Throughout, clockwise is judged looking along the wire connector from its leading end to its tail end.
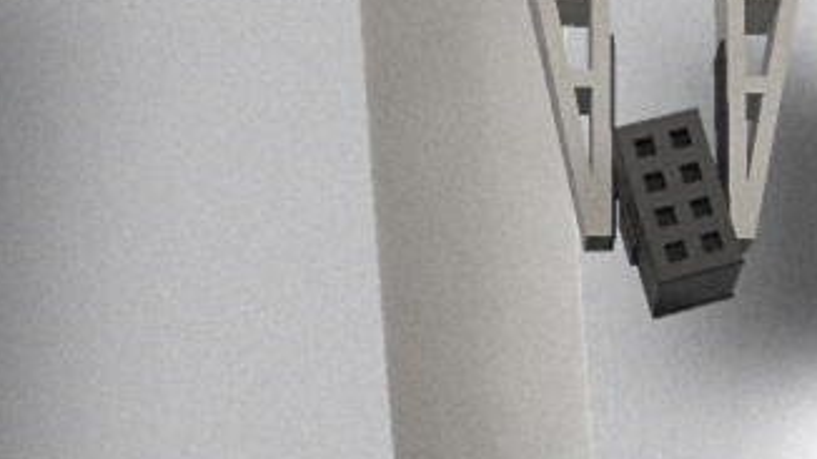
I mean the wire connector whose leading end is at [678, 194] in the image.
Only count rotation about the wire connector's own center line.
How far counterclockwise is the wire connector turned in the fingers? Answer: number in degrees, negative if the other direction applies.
15
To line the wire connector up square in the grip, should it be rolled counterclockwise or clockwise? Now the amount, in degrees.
15° clockwise
